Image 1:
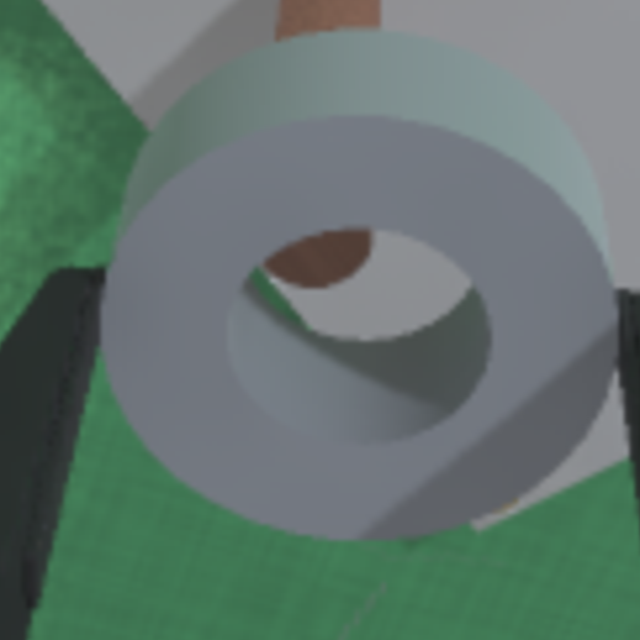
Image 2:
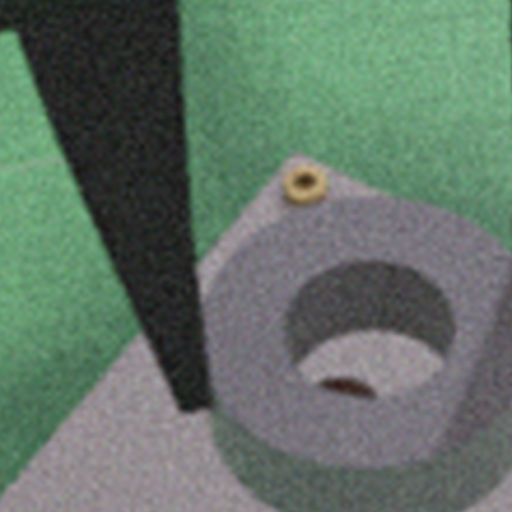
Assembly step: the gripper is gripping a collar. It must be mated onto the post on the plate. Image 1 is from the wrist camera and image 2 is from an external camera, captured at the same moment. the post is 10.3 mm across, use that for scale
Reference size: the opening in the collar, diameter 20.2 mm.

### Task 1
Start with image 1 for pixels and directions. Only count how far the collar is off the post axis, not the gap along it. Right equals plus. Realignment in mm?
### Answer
-4.3 mm
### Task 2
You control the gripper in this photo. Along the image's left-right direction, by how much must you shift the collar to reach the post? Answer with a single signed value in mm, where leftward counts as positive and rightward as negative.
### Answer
+4.3 mm
